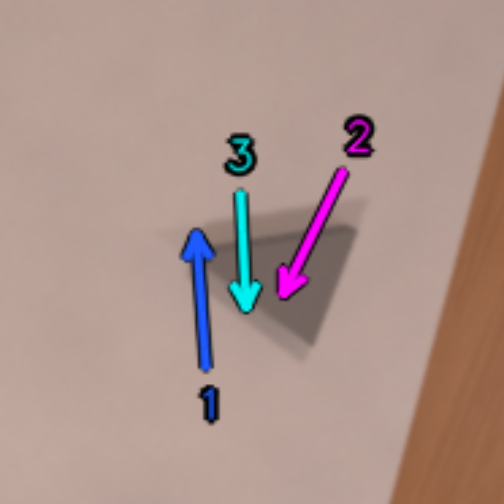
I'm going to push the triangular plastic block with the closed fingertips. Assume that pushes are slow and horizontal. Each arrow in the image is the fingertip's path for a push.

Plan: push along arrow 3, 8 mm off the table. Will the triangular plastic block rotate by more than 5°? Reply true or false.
true
